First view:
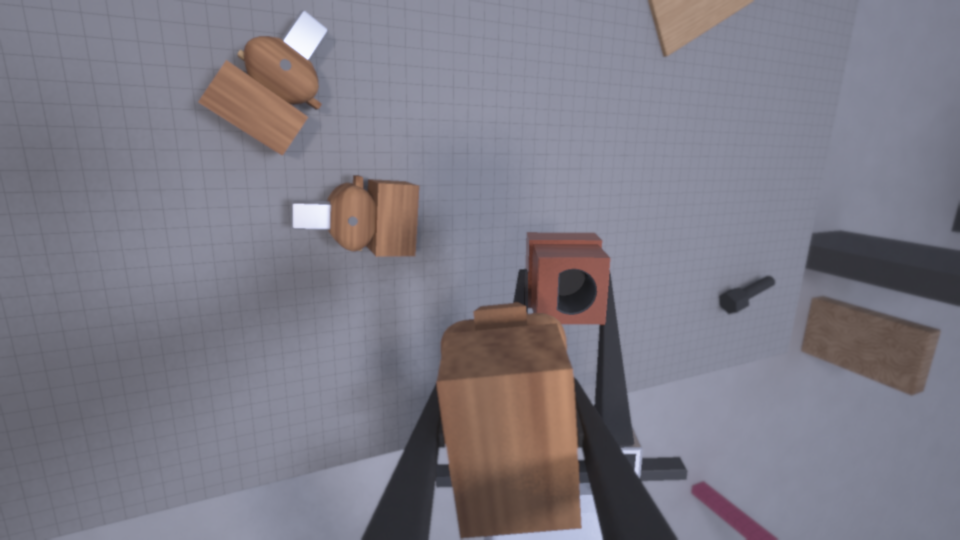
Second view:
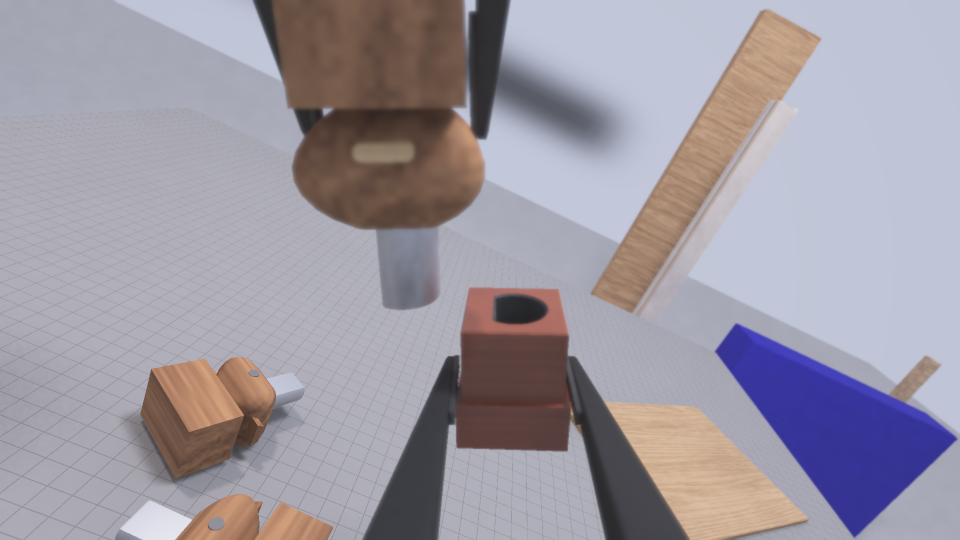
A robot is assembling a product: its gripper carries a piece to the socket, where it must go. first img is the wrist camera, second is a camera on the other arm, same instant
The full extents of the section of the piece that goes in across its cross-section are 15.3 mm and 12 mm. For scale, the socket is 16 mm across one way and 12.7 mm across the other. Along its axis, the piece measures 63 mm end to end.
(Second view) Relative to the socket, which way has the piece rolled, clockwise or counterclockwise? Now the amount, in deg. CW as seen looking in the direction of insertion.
6 deg counterclockwise
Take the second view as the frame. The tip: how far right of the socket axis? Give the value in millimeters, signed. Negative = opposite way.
-25
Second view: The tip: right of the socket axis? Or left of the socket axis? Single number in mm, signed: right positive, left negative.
-25
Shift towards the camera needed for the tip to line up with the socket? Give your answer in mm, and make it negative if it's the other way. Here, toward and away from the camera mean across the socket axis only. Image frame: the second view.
-9
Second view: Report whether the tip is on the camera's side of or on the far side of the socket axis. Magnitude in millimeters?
9 mm to the camera's side
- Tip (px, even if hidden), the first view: (502, 331)
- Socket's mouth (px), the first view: (572, 292)
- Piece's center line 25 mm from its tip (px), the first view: (505, 368)
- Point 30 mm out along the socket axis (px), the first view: (590, 328)
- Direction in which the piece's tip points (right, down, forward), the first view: [-0.01, -0.29, 0.96]
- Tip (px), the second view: (406, 294)
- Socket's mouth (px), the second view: (514, 308)
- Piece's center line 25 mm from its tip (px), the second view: (399, 184)
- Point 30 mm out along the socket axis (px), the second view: (517, 189)
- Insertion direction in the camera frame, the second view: [0.00, 0.93, 0.37]
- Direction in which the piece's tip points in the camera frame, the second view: [0.00, 0.93, 0.37]
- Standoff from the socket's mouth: 8 mm
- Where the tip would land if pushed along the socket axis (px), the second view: (408, 327)
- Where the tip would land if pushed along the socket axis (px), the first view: (502, 321)
